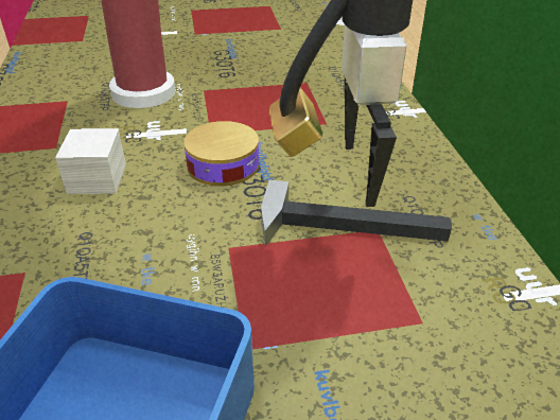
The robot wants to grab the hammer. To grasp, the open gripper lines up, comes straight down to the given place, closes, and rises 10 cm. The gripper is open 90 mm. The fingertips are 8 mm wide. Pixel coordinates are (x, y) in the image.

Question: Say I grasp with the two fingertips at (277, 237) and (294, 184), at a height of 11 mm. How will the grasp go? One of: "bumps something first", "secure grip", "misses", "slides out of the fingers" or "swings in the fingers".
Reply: secure grip
